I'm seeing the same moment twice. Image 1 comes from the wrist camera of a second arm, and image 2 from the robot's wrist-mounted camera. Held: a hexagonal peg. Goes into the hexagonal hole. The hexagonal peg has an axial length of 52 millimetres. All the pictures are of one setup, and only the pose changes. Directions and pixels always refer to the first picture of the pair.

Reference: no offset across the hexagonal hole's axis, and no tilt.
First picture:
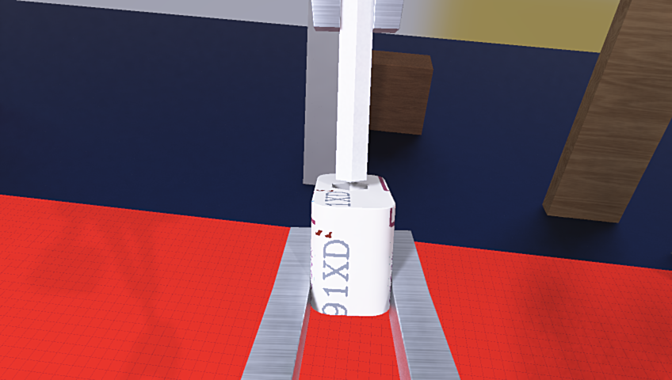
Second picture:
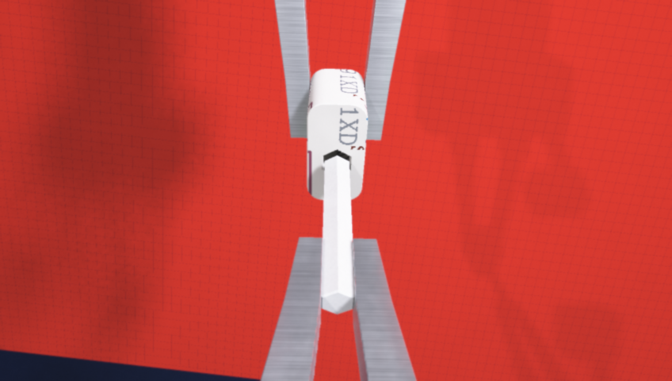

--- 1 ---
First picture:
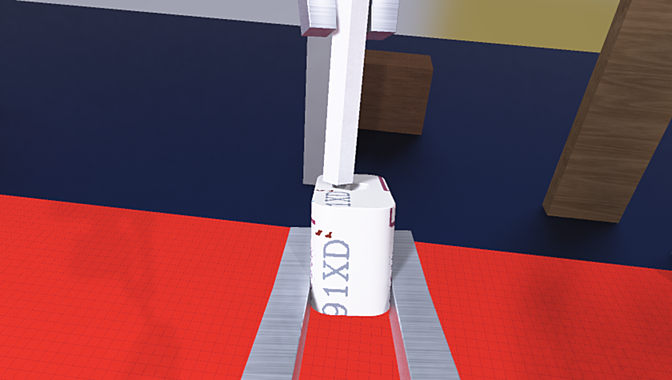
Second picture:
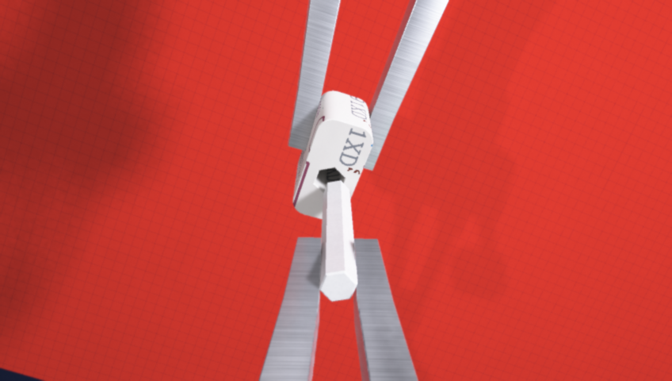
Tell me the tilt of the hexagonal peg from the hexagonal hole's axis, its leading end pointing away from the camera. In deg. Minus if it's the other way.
9

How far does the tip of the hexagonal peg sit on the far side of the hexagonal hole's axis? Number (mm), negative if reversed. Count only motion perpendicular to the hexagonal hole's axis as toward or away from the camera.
3

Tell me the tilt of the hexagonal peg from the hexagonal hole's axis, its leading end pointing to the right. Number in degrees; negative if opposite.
-3
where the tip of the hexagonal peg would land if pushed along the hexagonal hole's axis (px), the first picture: (337, 183)
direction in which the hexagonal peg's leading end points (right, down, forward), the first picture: [-0.07, 0.93, 0.36]
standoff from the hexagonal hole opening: 1 mm

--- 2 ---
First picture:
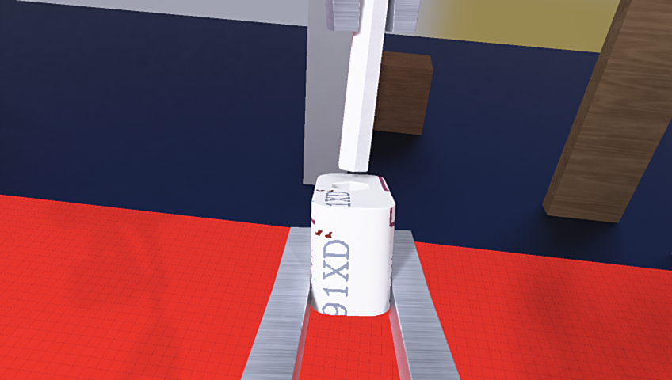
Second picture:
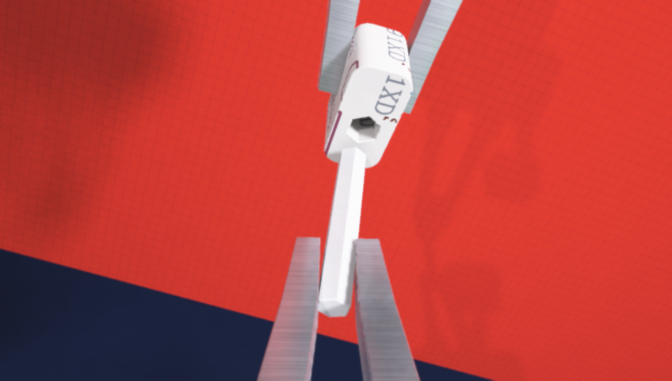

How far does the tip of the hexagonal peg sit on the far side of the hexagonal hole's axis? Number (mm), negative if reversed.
9

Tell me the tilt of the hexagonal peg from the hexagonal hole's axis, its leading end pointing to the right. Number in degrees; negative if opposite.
-4
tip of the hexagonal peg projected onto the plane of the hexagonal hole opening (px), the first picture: (352, 178)
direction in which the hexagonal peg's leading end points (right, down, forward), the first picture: [-0.10, 0.97, 0.22]
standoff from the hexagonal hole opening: 3 mm

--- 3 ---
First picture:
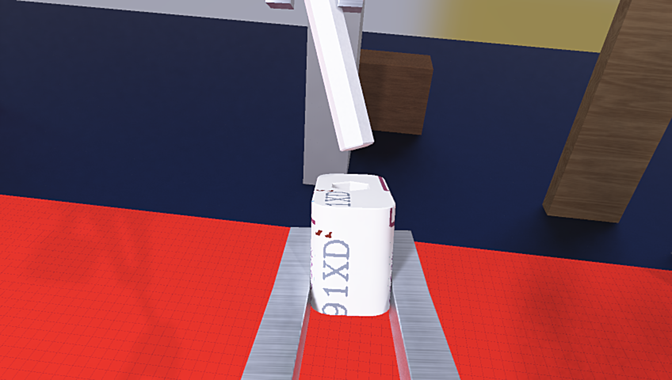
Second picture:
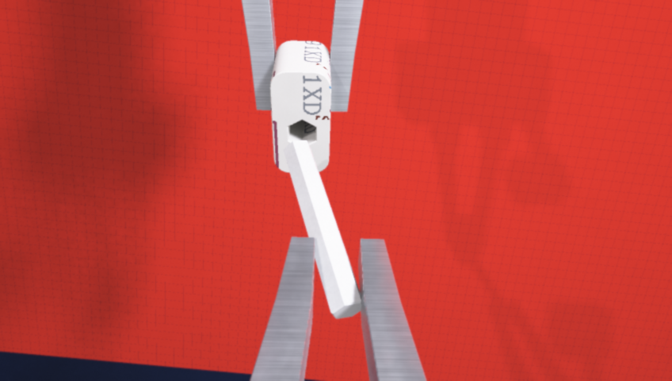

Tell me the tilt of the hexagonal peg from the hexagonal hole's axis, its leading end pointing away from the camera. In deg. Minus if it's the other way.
-13

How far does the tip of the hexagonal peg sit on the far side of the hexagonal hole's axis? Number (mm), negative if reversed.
-1

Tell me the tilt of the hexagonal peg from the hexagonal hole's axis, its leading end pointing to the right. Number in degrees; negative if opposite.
15
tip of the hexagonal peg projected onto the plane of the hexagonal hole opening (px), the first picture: (355, 186)
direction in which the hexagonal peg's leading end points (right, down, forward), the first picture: [0.23, 0.97, -0.02]
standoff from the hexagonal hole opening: 10 mm

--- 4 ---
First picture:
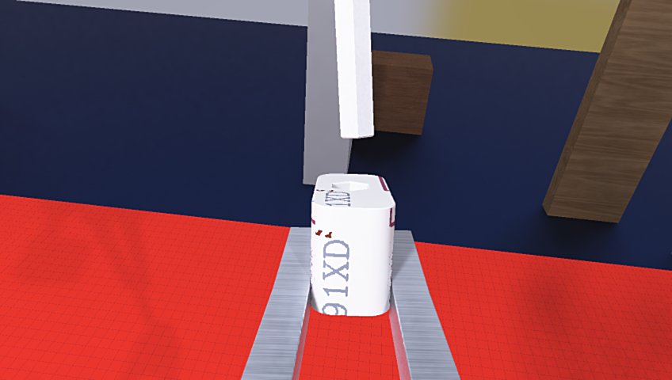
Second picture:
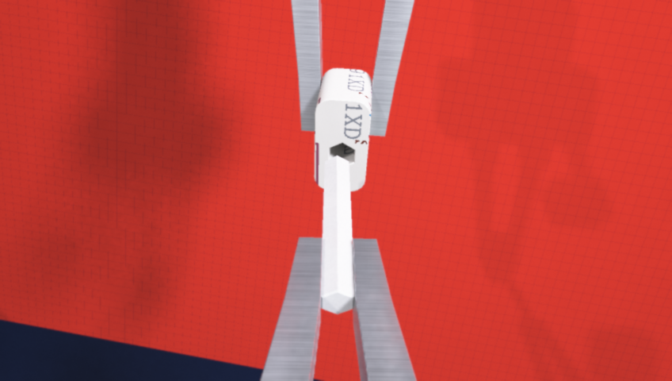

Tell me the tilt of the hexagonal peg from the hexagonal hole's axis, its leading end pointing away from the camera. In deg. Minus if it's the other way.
0

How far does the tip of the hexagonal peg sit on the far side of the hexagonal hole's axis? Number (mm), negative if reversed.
-4

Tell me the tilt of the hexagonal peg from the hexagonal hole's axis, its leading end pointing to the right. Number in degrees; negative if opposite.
4
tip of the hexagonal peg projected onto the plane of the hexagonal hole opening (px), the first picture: (355, 189)
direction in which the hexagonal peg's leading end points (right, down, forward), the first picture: [0.05, 0.98, 0.21]
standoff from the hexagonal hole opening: 13 mm
